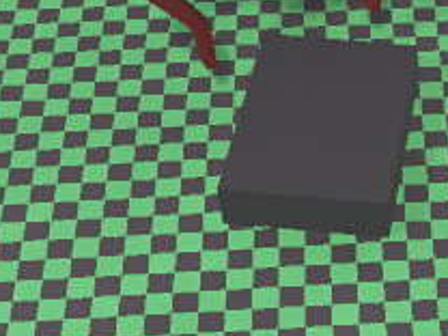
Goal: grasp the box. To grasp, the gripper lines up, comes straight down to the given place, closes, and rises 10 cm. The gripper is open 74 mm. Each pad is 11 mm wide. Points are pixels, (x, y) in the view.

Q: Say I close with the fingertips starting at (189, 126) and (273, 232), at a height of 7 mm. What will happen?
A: It slips out as the fingers close.
